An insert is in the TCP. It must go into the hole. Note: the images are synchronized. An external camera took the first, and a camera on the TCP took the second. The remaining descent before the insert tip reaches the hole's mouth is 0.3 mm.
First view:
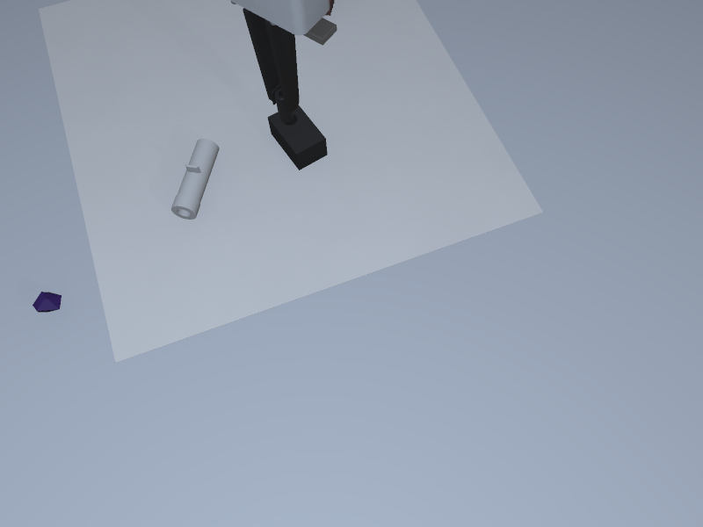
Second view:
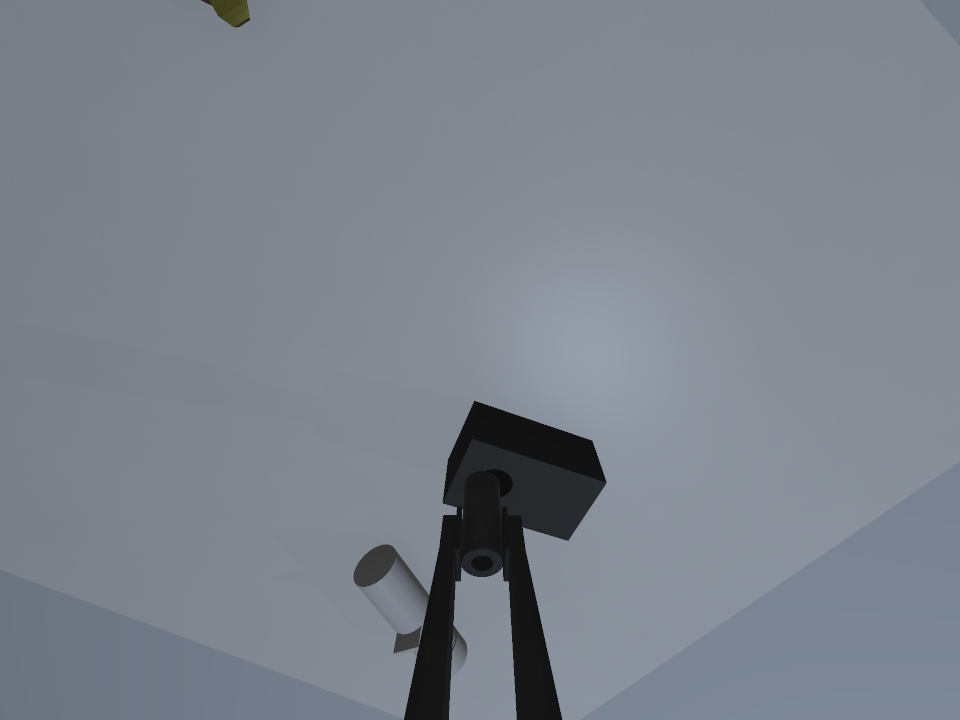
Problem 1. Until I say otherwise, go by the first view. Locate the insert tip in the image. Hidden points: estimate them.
(286, 117)
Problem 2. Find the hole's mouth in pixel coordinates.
(290, 119)
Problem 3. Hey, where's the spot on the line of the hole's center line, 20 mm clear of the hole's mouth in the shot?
(287, 103)
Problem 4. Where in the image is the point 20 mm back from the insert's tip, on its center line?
(283, 101)
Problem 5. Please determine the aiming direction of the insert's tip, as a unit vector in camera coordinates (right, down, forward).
[0.01, 0.44, 0.90]
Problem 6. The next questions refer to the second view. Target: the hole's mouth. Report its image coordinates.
(494, 483)
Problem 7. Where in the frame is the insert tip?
(481, 484)
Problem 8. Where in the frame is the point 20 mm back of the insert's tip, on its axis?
(482, 533)
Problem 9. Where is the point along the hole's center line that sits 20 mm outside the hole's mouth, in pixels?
(494, 531)
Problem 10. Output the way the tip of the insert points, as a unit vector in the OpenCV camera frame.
[0.00, -0.46, 0.89]
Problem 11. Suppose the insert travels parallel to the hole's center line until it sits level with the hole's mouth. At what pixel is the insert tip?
(481, 484)
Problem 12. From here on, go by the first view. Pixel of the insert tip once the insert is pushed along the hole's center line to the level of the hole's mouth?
(286, 117)
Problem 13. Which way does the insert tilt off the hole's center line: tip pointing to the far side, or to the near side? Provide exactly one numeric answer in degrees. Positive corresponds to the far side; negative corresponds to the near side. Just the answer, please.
+1.2
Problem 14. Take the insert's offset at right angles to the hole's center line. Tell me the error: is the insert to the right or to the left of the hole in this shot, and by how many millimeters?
To the left, 2.9 millimeters
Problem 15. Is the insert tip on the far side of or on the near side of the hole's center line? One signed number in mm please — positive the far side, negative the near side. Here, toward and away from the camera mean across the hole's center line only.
+2.8
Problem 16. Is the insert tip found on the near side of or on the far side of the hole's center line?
far side
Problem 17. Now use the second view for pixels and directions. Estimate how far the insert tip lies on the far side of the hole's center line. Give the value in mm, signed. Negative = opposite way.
+0.1
